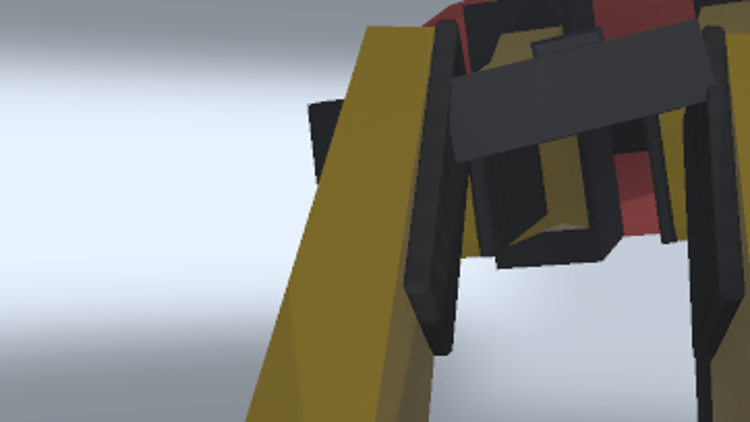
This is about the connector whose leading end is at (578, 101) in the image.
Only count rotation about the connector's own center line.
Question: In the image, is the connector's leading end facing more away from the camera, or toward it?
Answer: Away

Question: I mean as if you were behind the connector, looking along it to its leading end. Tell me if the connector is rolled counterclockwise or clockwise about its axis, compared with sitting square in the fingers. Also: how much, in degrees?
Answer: Counterclockwise, 15°
